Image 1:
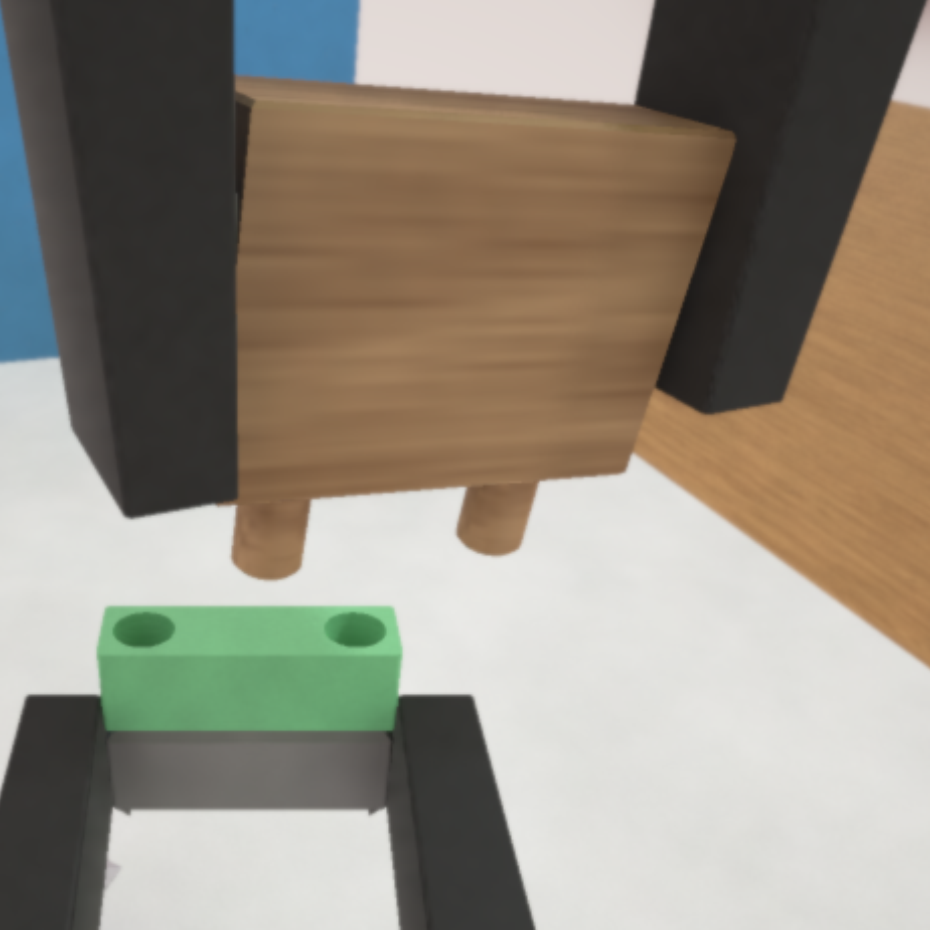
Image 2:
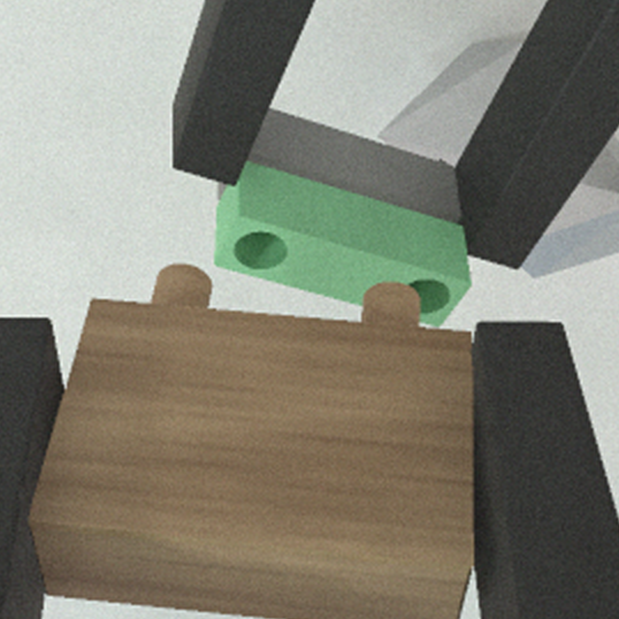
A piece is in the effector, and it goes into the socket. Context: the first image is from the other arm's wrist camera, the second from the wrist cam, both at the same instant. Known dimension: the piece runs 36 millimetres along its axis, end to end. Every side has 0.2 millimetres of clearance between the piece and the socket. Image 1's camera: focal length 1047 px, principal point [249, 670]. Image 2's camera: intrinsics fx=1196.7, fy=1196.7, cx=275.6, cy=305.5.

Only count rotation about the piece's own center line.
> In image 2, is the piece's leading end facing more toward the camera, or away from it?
away
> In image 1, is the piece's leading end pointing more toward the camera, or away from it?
away
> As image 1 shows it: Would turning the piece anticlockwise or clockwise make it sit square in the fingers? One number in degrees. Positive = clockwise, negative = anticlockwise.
0
